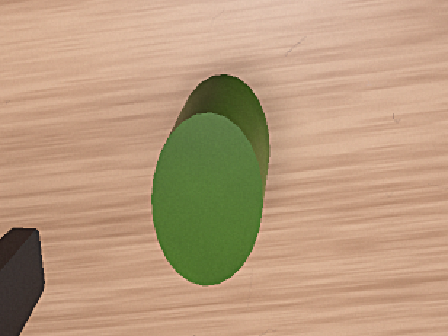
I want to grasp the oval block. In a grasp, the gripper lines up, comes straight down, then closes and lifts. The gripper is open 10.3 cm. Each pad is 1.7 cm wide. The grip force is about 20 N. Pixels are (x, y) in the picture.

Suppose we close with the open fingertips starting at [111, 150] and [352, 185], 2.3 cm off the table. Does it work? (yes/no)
yes
